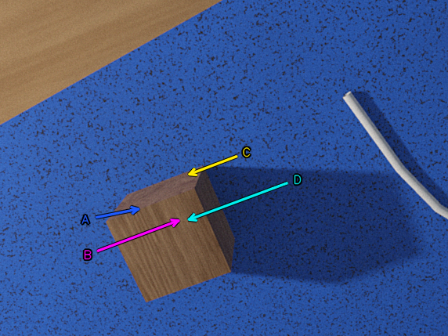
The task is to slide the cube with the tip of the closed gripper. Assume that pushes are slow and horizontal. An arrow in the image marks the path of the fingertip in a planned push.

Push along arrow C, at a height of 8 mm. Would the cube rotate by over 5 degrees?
Yes
